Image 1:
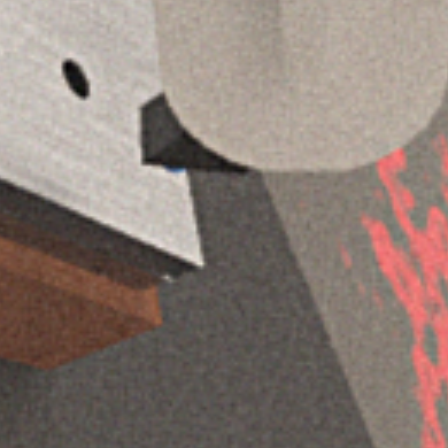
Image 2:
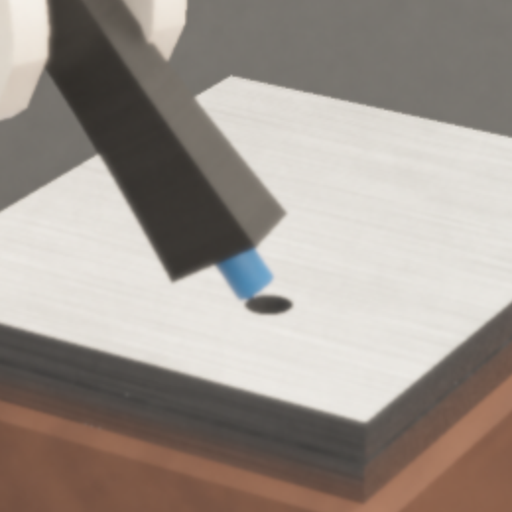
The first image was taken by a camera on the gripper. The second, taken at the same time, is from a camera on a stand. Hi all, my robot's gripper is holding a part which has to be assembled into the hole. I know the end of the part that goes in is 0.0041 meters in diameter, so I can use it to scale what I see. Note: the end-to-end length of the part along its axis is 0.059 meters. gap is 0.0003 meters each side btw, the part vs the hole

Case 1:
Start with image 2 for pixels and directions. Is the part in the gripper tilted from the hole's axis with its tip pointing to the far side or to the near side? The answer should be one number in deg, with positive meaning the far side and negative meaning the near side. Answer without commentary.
-9

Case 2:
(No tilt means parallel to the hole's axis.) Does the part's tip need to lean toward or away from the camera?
It needs to lean away from the camera.

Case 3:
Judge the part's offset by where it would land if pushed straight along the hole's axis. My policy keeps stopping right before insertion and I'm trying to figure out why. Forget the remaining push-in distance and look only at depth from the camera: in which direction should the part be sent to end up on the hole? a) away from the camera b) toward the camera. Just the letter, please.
a

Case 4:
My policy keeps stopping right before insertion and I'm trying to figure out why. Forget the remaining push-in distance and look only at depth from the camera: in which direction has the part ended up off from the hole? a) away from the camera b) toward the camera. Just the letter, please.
b
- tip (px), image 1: (173, 155)
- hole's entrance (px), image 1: (76, 78)
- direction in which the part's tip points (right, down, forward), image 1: [-0.48, 0.32, 0.82]
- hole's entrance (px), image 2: (268, 304)
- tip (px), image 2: (256, 288)
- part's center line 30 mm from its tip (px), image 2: (77, 23)
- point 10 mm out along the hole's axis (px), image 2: (269, 211)
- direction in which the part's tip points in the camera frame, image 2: [0.53, 0.81, 0.25]
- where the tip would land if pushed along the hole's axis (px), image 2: (256, 357)
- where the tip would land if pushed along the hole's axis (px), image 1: (117, 180)
